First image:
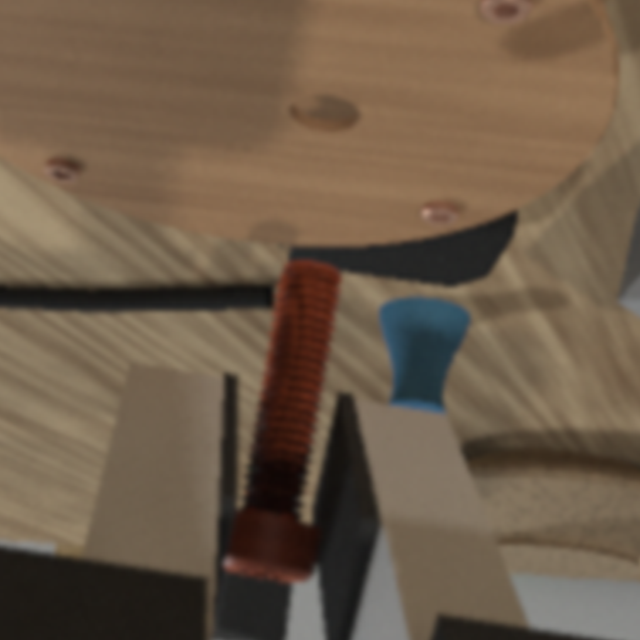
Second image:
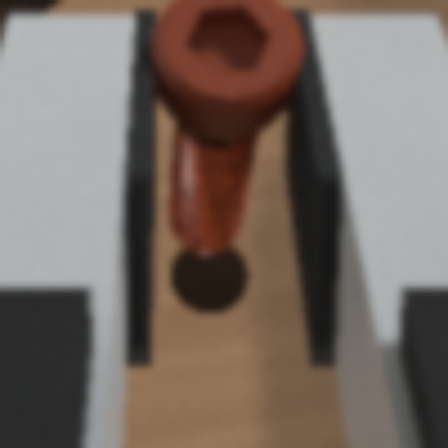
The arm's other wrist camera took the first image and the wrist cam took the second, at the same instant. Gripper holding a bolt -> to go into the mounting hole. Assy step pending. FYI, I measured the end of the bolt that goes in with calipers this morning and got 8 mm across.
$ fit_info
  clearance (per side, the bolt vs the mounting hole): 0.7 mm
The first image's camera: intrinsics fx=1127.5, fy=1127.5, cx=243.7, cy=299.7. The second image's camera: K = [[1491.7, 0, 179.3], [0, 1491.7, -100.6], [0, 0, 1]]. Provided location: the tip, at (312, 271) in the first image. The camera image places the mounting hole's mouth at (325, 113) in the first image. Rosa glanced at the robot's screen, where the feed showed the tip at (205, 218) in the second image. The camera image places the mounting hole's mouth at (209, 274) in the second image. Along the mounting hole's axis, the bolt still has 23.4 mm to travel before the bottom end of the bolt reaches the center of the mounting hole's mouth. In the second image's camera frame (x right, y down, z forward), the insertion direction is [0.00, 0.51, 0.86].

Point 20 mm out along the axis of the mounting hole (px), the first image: (307, 249)
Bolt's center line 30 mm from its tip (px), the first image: (271, 509)
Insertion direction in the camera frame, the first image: [0.14, -0.92, 0.36]
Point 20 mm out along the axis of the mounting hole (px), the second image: (212, 218)
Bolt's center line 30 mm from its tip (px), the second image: (222, 82)
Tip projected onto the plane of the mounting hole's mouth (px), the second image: (202, 284)
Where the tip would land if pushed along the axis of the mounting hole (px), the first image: (332, 110)

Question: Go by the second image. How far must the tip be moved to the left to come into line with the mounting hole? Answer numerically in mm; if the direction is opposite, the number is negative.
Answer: -1

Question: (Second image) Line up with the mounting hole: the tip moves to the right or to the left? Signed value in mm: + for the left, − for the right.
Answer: -1

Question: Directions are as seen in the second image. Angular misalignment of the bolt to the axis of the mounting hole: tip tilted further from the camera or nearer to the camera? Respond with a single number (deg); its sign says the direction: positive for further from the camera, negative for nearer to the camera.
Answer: -4

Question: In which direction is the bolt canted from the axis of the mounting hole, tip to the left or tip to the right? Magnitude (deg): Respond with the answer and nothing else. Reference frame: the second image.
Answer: Left, 2 degrees

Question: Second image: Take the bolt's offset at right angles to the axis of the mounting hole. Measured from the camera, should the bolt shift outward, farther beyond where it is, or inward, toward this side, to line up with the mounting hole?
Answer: Outward

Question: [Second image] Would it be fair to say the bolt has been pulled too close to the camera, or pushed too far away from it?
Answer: pulled
